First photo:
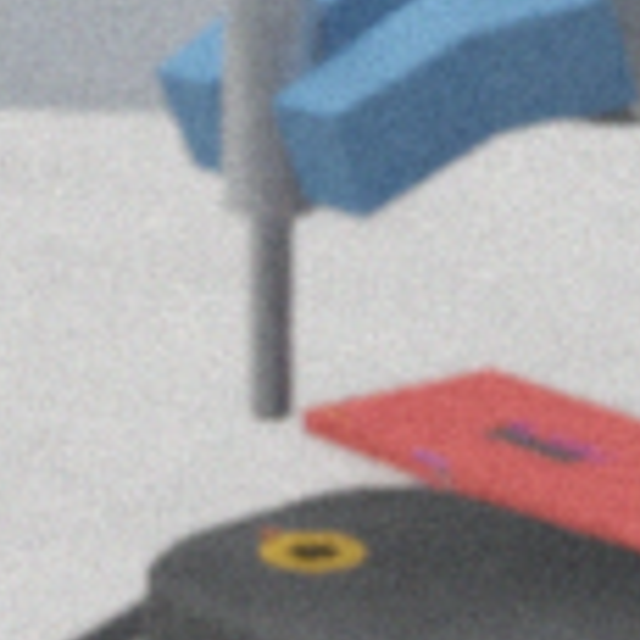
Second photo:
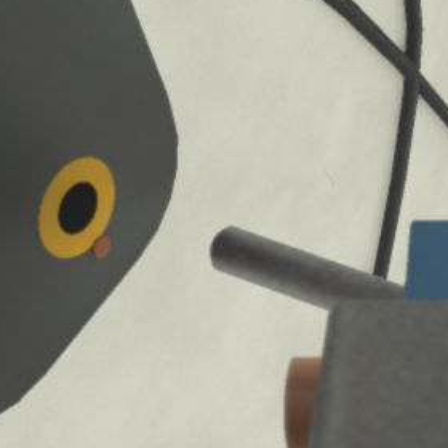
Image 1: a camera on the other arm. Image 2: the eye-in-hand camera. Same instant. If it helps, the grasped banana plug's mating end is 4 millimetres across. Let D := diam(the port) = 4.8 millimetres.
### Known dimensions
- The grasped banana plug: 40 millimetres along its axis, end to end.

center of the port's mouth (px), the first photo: [312, 551]
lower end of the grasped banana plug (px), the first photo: [270, 418]
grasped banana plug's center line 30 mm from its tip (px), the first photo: [272, 64]
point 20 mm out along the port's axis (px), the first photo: [316, 324]
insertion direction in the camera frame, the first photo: [-0.02, 0.96, 0.29]
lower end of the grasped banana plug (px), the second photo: [219, 246]
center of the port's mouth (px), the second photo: [77, 208]
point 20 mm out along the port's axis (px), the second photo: [280, 281]
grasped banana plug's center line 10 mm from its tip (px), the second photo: [321, 282]
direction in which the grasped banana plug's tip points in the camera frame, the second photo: [-0.91, -0.31, 0.27]
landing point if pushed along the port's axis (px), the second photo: [107, 206]
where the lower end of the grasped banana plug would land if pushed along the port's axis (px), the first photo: [268, 551]

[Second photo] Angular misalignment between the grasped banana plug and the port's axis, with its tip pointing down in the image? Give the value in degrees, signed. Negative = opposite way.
0

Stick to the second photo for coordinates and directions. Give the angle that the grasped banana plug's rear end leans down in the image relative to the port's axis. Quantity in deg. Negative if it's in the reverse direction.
0

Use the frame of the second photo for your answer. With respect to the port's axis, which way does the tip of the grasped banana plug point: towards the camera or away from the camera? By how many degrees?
0°

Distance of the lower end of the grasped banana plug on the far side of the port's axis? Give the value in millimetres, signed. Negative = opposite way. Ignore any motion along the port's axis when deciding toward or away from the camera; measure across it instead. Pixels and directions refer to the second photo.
4

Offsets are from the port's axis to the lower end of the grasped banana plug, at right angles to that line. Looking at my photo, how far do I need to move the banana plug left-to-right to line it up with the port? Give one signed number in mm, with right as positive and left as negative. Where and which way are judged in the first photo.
+4 mm
